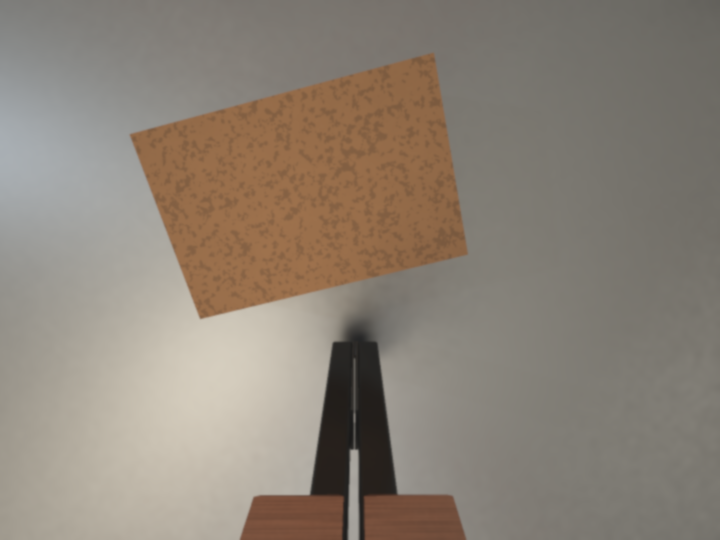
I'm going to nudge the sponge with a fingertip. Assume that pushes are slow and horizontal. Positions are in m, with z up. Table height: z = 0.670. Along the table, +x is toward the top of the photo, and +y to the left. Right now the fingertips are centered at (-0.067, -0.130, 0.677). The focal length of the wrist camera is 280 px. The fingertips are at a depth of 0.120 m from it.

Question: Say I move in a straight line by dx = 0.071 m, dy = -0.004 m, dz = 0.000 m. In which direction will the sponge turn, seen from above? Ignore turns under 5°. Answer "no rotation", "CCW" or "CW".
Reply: CCW

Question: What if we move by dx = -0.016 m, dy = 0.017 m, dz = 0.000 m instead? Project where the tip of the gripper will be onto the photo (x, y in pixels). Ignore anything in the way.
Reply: (316, 391)
